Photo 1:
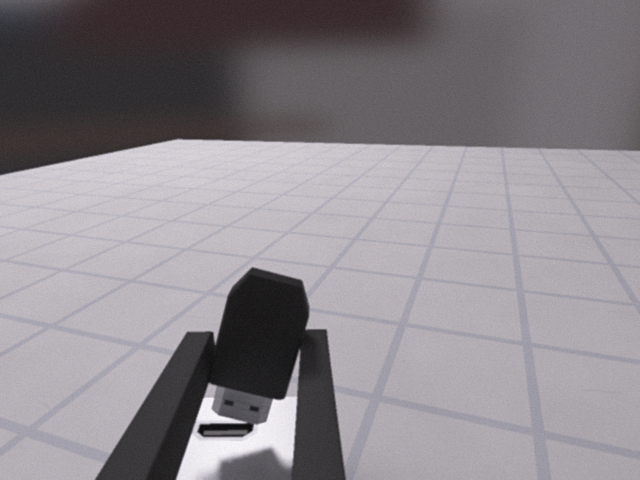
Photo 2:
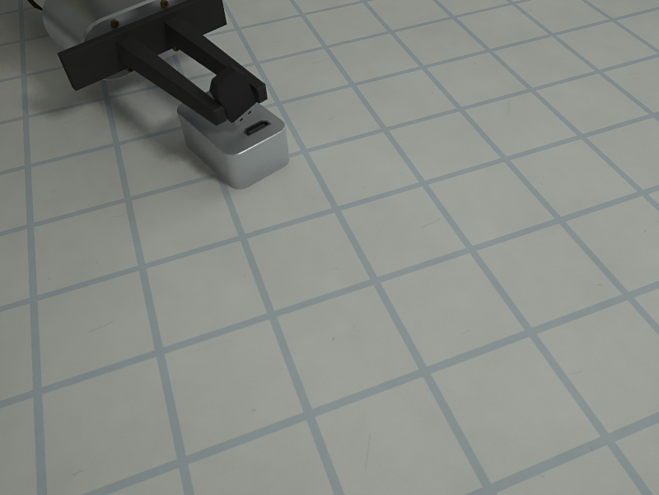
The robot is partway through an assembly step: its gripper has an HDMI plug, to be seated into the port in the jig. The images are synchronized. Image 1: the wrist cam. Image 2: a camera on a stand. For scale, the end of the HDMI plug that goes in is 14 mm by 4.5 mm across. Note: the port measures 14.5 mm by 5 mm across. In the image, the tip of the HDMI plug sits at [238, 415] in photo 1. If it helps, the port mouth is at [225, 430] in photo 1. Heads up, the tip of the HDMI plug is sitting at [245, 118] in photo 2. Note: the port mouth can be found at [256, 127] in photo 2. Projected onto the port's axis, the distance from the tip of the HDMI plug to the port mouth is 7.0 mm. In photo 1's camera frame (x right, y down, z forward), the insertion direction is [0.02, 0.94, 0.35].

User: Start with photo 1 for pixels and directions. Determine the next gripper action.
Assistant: Tilt the HDMI plug's tail end 18.6 degrees to the left and 3.0 degrees toward the viewer, pivoting on its tip. Move the HDMI plug 3.7 mm to the left and 3.8 mm away from the viewer. Then guide it straight in.

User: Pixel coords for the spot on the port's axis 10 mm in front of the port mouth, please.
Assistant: [221, 398]

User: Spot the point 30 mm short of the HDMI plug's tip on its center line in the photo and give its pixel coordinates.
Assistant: [269, 304]

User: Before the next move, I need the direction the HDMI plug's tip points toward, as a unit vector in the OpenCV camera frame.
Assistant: [-0.27, 0.94, 0.21]

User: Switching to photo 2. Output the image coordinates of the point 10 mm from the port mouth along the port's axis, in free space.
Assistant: [254, 112]

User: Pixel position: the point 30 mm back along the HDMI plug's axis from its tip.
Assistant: [227, 84]

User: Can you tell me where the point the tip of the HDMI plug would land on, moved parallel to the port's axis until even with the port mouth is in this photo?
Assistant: [247, 128]

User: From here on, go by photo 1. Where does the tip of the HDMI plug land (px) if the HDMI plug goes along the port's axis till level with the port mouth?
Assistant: [241, 437]

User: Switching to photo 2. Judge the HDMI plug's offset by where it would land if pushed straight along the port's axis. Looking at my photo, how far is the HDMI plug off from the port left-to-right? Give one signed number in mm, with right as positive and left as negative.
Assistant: -5.3 mm

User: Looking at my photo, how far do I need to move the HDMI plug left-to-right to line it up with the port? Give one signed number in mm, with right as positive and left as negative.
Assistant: +5.3 mm

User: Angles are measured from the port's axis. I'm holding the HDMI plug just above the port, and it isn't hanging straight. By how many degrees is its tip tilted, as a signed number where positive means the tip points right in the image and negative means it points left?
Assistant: 10.9°
